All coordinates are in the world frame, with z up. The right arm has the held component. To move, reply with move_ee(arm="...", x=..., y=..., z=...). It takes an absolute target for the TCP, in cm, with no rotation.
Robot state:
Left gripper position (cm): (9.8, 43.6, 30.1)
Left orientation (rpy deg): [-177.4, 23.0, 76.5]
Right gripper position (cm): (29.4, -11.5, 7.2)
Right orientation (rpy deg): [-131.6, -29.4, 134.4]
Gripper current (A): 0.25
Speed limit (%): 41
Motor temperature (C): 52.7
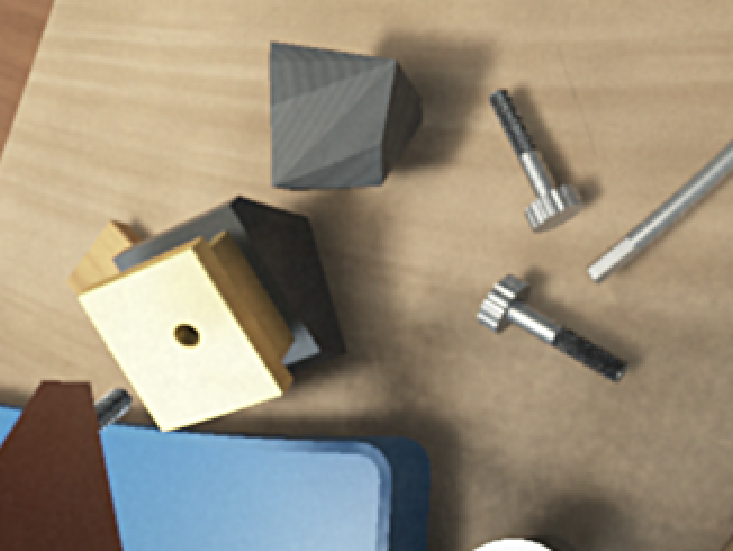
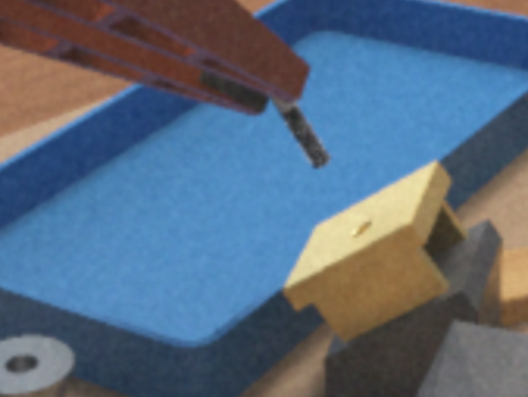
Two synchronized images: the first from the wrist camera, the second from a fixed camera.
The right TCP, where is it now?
(29.4, -11.5, 7.2)
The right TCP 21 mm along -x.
move_ee(arm="right", x=27.3, y=-11.5, z=7.2)
